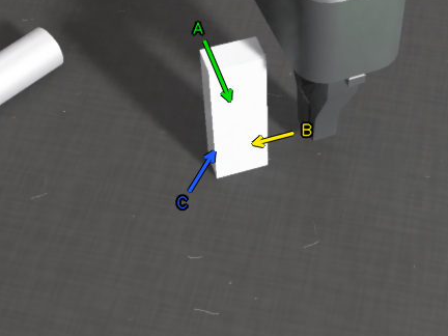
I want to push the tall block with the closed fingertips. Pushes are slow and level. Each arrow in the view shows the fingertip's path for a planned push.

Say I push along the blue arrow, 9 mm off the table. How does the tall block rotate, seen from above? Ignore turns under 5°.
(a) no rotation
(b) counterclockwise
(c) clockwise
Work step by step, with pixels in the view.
The push goes from [189, 190] to [213, 152].
In the view, it goes mostly up.
The center of mass is at [235, 110]. Projected to the push's height, it's at [237, 149].
The push's line passes left of the center of mass.
Pushing up, left of the center of mass, turns it clockwise.
Answer: c
